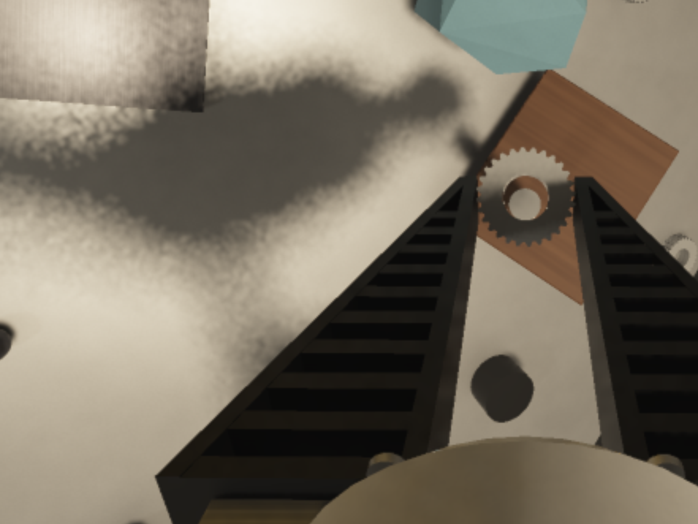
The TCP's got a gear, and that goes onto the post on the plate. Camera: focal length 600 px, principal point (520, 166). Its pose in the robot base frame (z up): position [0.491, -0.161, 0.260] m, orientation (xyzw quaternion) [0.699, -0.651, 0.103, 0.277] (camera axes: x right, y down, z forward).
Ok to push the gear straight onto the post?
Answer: Yes. It's lined up and straight, so guide it straight on.
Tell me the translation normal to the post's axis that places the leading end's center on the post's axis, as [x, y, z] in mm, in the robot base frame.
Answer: [-0.3, 0.3, -0.1]
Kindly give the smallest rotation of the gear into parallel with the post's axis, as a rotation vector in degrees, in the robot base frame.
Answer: [0, 0, 0]
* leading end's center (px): (525, 198)
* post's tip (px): (525, 204)
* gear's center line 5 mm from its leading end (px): (525, 197)
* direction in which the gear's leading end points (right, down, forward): [0.01, 0.10, 0.99]
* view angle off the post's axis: 2°
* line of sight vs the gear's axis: 3°
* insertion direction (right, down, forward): [0.01, 0.10, 0.99]
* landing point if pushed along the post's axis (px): (525, 203)
